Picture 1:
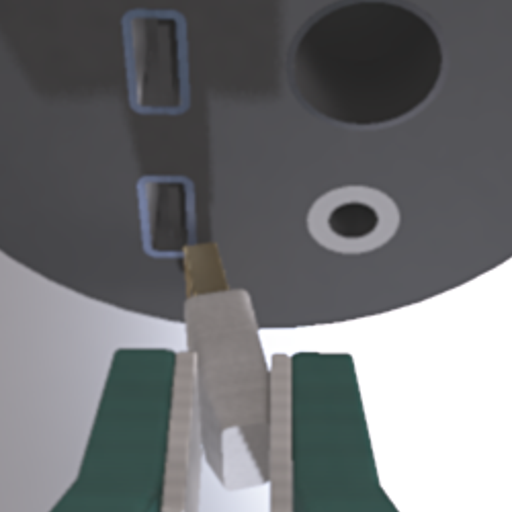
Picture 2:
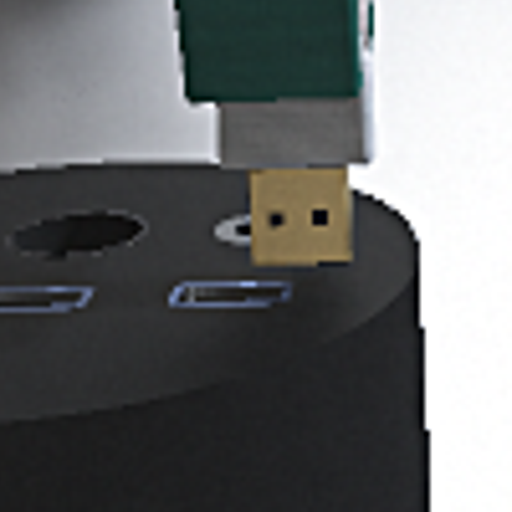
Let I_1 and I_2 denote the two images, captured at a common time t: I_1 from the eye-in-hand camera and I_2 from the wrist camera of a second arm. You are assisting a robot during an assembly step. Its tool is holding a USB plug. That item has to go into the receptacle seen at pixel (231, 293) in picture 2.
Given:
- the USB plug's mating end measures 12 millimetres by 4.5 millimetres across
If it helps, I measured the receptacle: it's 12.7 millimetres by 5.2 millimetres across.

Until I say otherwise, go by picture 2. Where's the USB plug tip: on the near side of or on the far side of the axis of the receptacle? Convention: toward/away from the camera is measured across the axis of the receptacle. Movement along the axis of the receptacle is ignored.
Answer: Far side
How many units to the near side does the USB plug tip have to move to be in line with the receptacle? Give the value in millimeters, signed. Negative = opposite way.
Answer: 3.0
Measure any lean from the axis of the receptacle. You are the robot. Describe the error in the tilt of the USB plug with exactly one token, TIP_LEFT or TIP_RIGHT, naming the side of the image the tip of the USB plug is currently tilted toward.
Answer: TIP_LEFT
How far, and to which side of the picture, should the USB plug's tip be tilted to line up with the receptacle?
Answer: 2° to the right
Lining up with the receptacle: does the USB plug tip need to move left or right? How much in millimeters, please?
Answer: Left, 9.1 mm
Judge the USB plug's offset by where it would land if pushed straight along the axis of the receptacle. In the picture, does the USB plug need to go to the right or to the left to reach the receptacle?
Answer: It needs to go to the left.
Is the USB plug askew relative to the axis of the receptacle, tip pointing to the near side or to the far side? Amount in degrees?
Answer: Near side, 13°
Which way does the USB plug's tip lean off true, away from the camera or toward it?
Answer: Toward
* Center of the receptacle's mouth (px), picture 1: (167, 217)
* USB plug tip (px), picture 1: (201, 274)
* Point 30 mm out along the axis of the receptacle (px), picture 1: (147, 396)
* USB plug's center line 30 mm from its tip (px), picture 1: (245, 453)
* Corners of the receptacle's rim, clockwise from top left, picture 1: (145, 181), (185, 182), (189, 251), (151, 251)
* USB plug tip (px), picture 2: (302, 262)
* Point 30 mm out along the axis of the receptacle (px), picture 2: (208, 53)
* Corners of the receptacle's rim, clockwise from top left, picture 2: (183, 287), (285, 285), (280, 300), (175, 303)
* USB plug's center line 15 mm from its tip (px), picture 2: (297, 141)
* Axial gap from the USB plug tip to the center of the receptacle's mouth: 2.2 mm
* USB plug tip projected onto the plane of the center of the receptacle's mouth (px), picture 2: (304, 279)
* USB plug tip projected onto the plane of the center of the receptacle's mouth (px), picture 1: (202, 262)
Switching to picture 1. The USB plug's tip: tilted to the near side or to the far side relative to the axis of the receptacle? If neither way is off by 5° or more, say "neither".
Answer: neither
